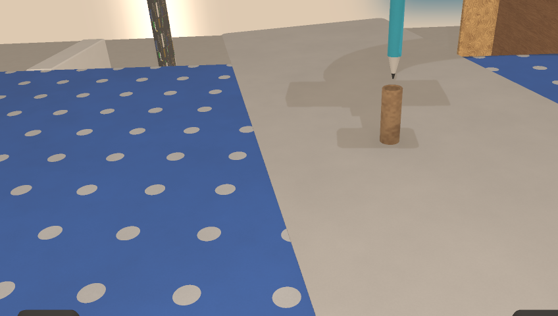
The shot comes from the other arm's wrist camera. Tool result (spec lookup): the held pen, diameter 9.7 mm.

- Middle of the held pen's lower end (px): [393, 78]
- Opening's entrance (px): [392, 87]
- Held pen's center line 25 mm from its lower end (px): [395, 43]
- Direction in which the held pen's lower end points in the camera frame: [0.06, 0.88, 0.46]
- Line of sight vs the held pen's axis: 72°
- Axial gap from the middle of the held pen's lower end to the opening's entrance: 6.6 mm
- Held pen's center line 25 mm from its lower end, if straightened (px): [395, 43]
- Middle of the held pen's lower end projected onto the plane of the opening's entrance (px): [392, 87]
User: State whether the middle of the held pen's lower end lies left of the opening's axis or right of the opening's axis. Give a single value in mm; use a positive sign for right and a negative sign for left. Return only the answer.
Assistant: +0.1
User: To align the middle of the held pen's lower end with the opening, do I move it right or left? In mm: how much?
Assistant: 0.1 mm left
